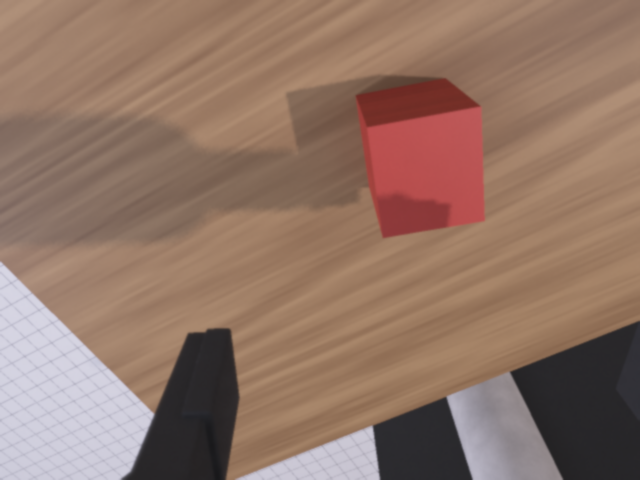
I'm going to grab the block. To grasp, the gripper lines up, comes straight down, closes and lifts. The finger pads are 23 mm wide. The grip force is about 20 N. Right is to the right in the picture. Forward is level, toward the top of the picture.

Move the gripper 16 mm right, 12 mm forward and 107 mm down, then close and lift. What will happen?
It's held firmly, and lifts cleanly.
